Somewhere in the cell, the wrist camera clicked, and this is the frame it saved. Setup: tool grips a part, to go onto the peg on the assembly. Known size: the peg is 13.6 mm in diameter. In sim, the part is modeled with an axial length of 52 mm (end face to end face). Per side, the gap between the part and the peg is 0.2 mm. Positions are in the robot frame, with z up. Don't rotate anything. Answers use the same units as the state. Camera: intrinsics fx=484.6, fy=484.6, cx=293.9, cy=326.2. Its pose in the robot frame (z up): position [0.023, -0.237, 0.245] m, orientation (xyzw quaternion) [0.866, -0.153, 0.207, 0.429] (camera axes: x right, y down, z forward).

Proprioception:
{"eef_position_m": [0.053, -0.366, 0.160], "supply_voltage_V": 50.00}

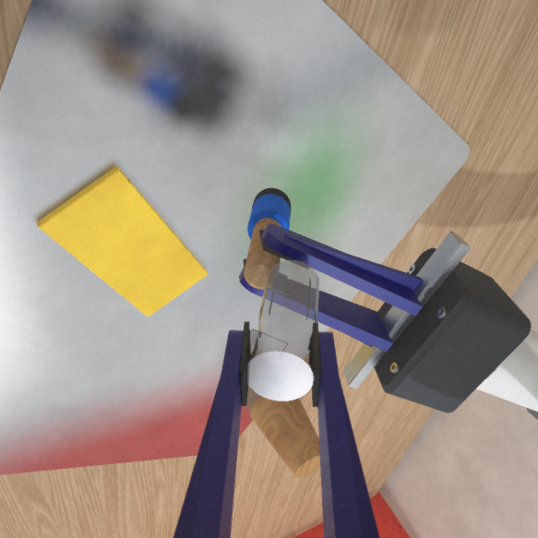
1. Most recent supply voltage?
50.00 V
